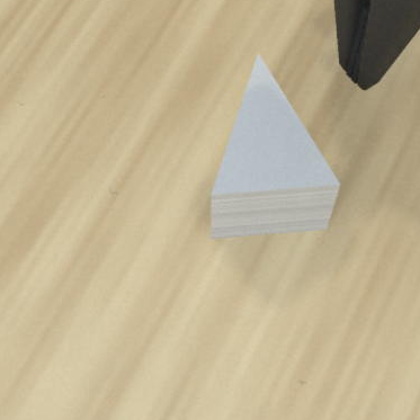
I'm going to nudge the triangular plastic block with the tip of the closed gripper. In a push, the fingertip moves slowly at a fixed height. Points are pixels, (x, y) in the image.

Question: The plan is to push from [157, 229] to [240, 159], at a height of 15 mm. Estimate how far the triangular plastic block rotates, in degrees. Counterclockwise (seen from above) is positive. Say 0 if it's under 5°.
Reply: 0
